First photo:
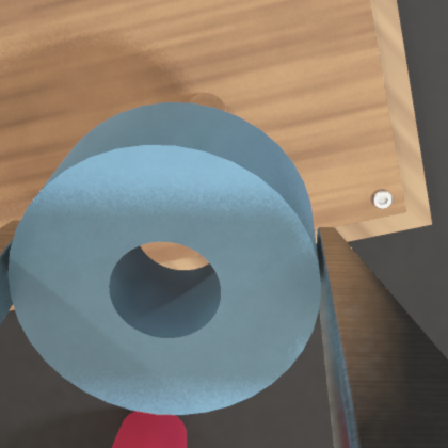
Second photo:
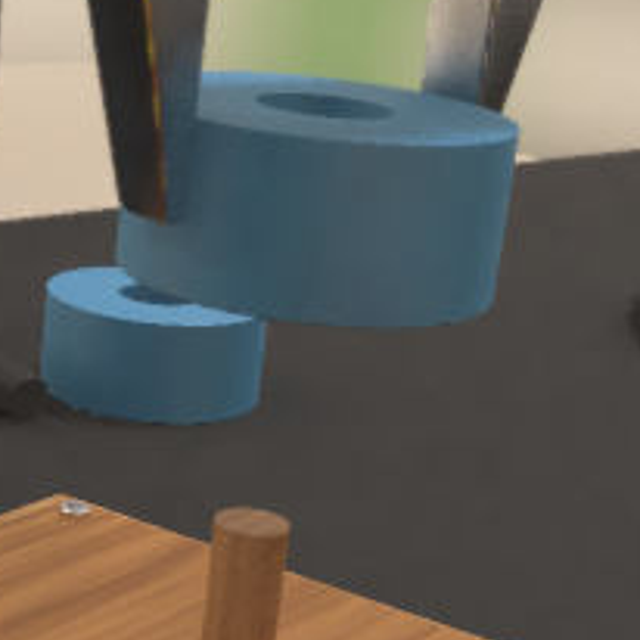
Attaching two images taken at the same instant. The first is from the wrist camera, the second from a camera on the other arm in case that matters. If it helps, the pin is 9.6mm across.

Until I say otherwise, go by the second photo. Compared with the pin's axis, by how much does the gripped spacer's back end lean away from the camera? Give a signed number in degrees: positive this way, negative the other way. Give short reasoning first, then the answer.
If it were straight, the gripped spacer would be seen about 77° from end-on
It's seen about 77° from end-on
Its back end leans 77 - 77 = 0°
=> 0

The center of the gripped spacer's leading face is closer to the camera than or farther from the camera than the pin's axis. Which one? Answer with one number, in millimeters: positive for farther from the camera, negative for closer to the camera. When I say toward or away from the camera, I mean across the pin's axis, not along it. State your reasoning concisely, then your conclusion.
The second photo: leading end at [303, 276], pin at [252, 521]
The first photo: leading end at [181, 228], pin at [196, 146]
Let g be the gap along the axis, d the offset away from the second photo's camera, and s the offset to the right in the second photo
s ≈ 2.6 mm
In the second photo it looks 29.4 mm out along the axis: 0.94 g + 0.34 d = 29.4
In the first photo it looks 14.1 mm out along the axis: 0.36 g - 0.81 d + 0.46 s = 14.1
Solving: g = 31.9 mm, d = -1.7 mm
=> -1.7

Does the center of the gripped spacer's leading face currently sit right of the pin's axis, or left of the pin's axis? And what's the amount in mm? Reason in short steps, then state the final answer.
Leading end at [303, 276], pin at [252, 521]
Gap along the axis ≈ 32.0 mm
Pushed straight on, it lands at [272, 529]
Its miss has a component of 20.5 px right
Scale that way ≈ 8.04 px/mm
Offset = 20.5 / 8.04 = 2.5 mm
=> right, 2.5 mm
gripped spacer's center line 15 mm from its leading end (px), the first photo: [169, 273]
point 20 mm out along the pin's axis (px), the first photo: [186, 184]
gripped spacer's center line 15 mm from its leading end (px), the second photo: [319, 149]
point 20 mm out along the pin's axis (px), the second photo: [271, 367]
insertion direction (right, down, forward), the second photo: [-0.10, 0.92, 0.39]
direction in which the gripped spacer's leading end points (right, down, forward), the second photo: [-0.09, 0.92, 0.39]
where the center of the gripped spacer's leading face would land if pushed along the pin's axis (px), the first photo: [199, 160]

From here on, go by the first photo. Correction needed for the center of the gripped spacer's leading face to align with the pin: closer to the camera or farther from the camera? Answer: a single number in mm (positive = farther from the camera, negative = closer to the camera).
-2.9
